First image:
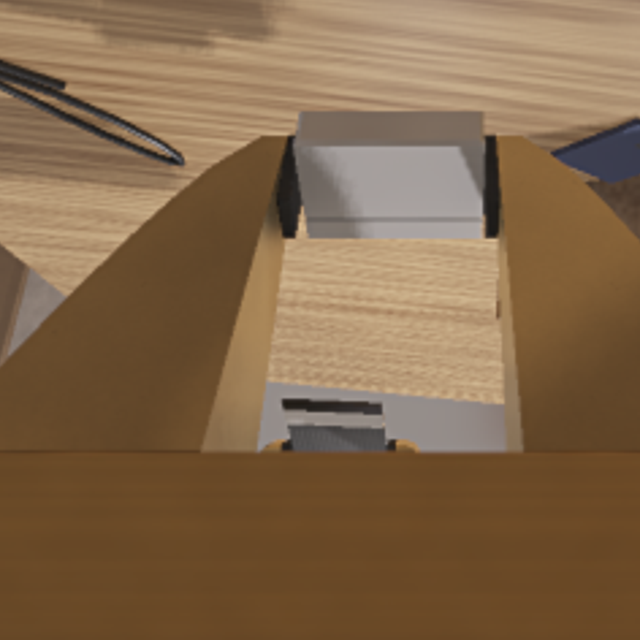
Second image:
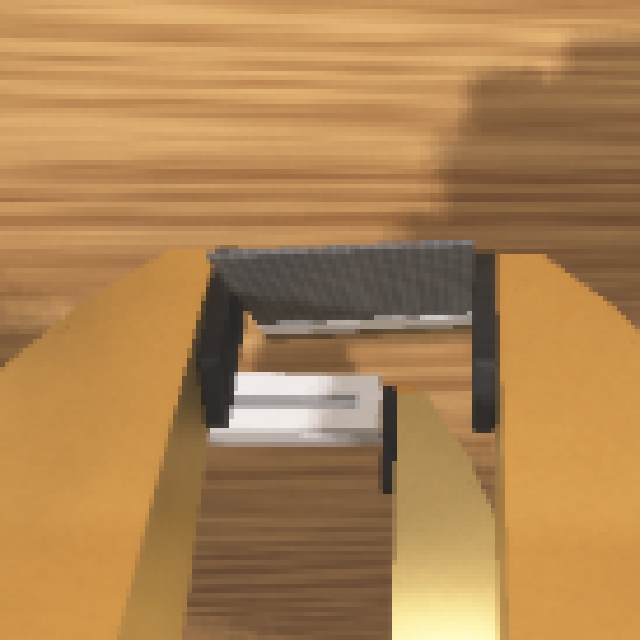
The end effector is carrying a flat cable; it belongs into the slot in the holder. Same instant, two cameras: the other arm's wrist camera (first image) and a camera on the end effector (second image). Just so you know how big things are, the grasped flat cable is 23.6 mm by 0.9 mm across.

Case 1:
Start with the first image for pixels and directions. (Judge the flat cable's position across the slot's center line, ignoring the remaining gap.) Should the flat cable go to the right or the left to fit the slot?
It should go to the right.
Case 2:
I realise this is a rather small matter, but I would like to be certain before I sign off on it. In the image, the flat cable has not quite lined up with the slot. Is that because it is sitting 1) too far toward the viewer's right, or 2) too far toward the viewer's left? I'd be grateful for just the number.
2
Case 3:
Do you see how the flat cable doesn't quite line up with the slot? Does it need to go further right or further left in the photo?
It needs to go further right.
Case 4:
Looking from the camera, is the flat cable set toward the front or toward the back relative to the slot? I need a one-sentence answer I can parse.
It is set toward the back.
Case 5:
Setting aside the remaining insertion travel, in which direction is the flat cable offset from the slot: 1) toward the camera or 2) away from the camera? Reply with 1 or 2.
2
